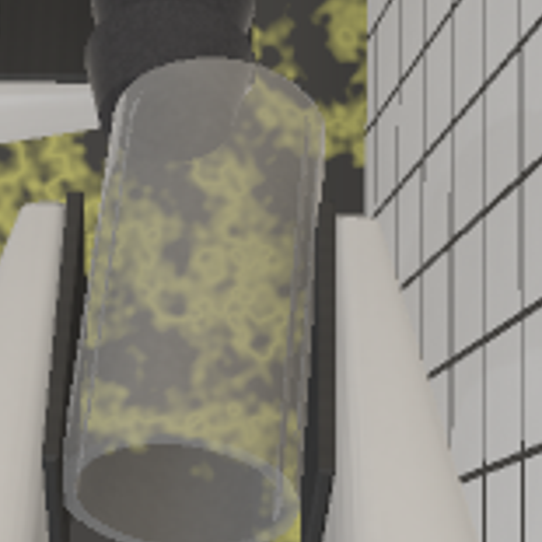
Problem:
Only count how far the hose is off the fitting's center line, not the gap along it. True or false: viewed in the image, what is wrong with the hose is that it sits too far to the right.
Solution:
True

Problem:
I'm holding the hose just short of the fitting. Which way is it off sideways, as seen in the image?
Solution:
Right.

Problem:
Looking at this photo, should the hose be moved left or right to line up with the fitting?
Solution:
It should be moved left.

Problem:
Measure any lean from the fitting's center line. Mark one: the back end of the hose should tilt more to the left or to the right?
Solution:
right

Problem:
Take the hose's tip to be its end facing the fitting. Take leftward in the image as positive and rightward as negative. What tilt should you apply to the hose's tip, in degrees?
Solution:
3°

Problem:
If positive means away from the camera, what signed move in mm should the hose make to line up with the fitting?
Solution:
+1.1 mm

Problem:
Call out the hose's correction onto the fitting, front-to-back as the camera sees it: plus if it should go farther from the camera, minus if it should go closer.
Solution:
+1.1 mm
